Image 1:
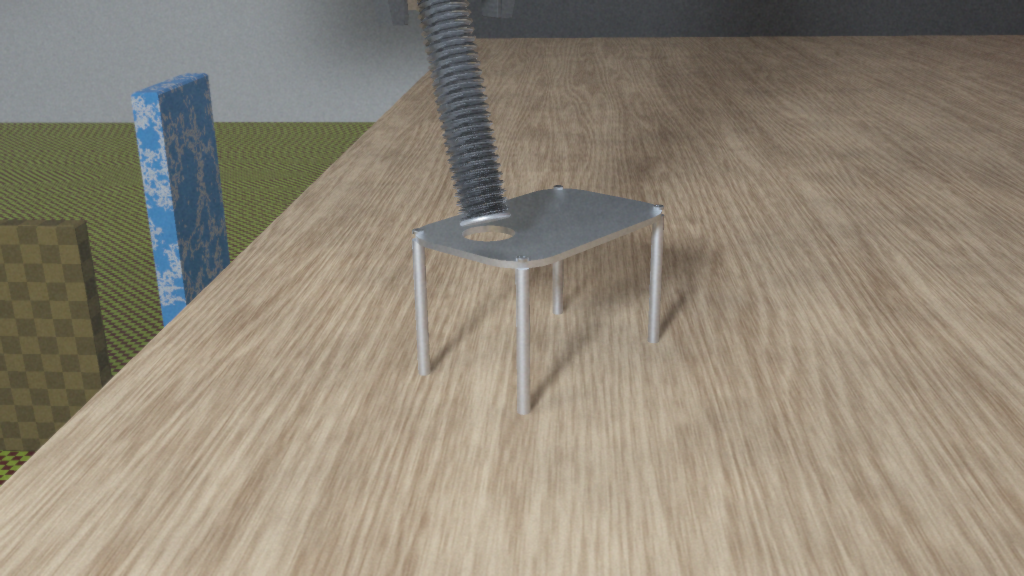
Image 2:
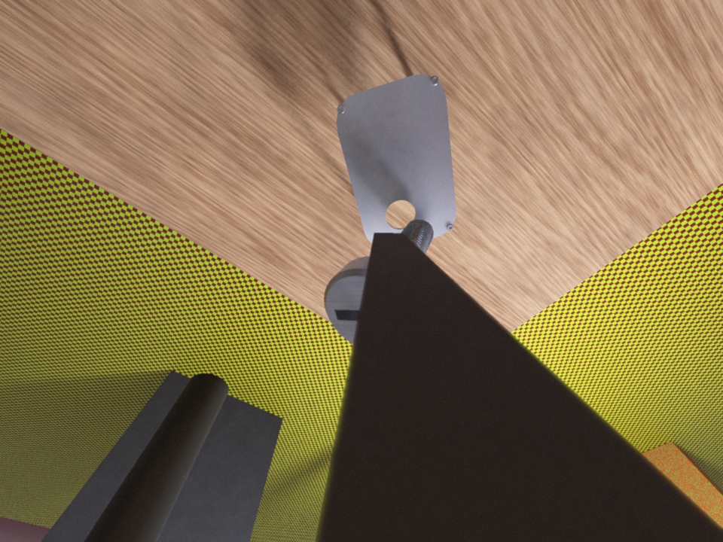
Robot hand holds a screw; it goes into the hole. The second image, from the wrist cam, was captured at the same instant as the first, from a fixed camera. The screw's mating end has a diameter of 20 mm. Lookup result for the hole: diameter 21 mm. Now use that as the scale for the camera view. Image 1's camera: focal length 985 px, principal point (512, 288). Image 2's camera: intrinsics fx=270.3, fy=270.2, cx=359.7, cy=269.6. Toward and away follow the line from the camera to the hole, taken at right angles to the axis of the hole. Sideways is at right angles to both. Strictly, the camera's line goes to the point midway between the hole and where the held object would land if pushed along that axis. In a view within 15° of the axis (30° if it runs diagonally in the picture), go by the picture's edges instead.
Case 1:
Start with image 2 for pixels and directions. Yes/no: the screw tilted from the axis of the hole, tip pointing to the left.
no

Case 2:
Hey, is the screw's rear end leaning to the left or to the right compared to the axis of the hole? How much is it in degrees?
19 degrees left

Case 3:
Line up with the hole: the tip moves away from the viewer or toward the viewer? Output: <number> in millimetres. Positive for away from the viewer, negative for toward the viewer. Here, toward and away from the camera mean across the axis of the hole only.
-13.6

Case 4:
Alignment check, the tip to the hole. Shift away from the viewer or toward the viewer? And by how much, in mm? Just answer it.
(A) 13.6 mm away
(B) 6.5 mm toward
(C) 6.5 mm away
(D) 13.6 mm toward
D

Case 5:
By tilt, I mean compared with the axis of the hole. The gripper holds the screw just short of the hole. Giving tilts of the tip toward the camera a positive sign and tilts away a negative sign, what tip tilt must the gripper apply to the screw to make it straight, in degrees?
+11°

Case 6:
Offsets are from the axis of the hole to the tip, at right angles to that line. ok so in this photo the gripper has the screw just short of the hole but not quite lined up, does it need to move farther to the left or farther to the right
farther to the left

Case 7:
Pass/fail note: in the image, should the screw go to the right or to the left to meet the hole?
To the left
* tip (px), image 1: (485, 221)
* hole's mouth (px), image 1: (488, 233)
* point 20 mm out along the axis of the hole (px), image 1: (487, 183)
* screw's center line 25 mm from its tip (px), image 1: (472, 155)
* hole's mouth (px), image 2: (400, 215)
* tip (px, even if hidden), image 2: (419, 232)
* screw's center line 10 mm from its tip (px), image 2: (416, 237)
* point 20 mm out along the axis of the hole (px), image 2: (404, 225)
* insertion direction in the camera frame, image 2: [0.02, -0.49, 0.87]
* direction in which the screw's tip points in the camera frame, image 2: [0.39, -0.43, 0.82]
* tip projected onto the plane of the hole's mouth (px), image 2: (417, 227)
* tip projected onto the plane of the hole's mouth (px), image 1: (486, 245)
